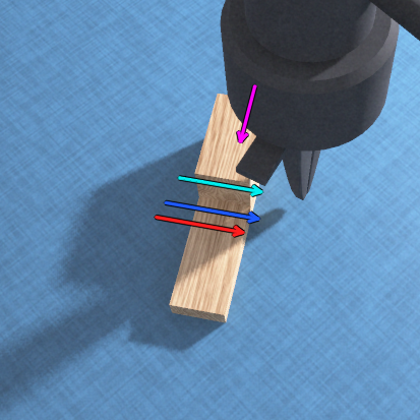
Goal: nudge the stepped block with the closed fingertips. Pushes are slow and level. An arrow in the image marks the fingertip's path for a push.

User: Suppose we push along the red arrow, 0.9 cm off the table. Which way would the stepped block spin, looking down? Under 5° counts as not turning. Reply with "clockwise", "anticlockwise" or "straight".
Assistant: anticlockwise

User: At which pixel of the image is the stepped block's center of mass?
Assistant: (228, 183)

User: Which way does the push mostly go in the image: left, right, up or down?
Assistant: right

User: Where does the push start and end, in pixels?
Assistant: From (156, 217) to (242, 232)
